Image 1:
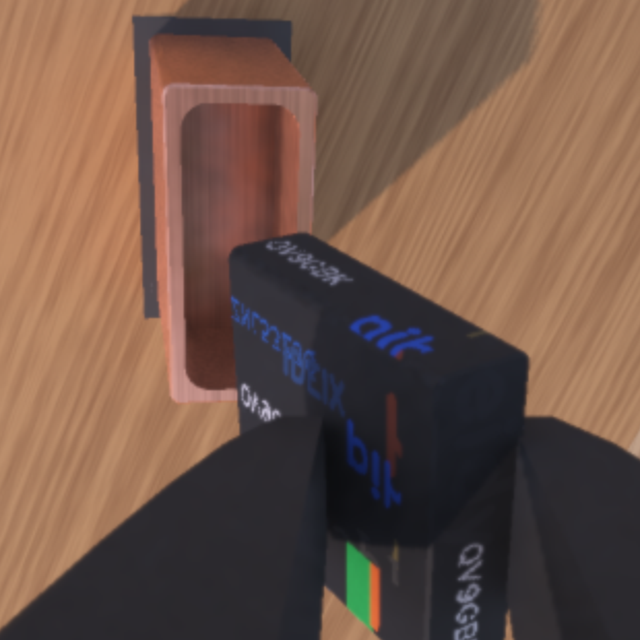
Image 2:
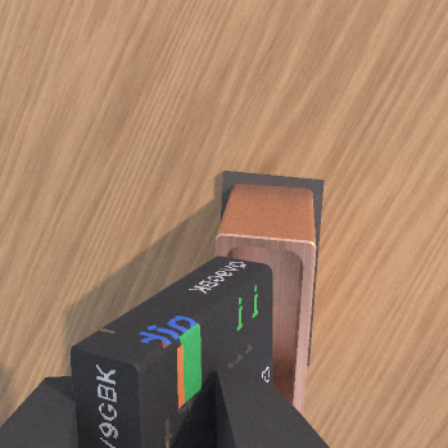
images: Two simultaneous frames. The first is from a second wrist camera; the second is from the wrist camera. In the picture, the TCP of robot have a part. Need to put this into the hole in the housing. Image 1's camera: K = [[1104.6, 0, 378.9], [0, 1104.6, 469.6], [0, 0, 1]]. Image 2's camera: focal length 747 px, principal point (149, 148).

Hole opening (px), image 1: (240, 255)
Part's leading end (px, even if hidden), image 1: (275, 378)
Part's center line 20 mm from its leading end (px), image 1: (354, 438)
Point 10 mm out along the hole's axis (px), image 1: (247, 278)
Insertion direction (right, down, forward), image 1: [-0.22, -0.49, 0.84]
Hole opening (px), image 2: (258, 341)
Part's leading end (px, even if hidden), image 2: (243, 359)
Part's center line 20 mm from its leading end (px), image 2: (192, 406)
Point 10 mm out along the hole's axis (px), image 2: (256, 363)
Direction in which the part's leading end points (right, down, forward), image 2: [0.54, -0.17, 0.82]
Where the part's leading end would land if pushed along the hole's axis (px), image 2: (251, 304)
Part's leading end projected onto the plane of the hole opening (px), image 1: (253, 309)
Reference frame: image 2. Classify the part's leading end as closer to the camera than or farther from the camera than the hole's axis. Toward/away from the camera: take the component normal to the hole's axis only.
Closer
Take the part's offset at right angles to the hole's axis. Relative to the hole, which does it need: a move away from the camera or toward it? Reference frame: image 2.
away
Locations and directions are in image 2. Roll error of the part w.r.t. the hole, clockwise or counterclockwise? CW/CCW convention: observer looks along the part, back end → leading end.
Counterclockwise
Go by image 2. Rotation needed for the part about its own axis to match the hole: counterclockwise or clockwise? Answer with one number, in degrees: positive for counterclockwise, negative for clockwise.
-4
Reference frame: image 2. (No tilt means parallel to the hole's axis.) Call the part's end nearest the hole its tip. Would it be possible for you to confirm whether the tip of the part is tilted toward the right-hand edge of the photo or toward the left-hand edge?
It is tilted toward the right-hand edge.
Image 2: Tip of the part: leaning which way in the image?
Right
